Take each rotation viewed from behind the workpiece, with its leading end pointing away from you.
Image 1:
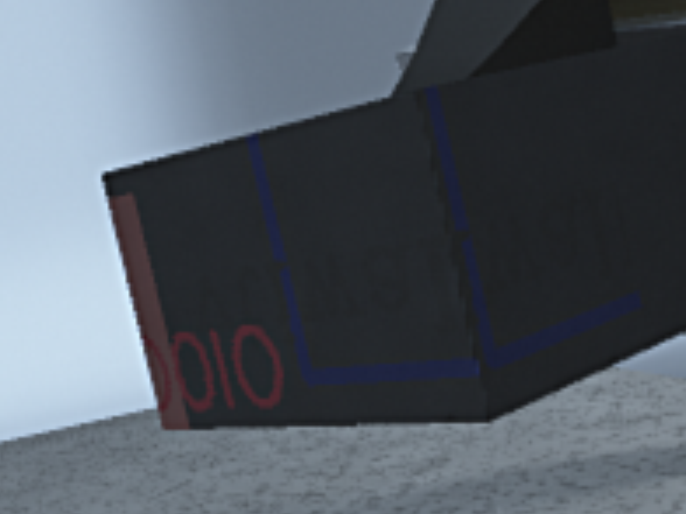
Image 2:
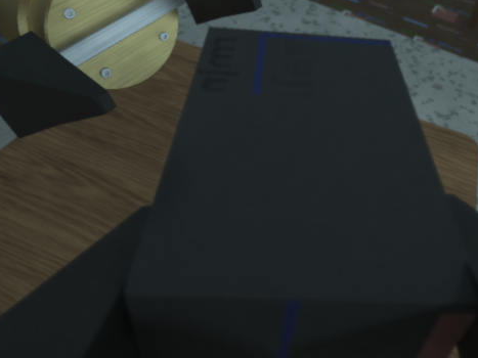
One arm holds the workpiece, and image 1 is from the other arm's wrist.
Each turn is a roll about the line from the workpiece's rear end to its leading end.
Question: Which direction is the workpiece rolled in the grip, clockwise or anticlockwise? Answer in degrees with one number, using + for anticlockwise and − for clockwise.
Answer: -7
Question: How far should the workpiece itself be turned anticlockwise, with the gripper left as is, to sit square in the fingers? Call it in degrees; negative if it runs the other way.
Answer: +7
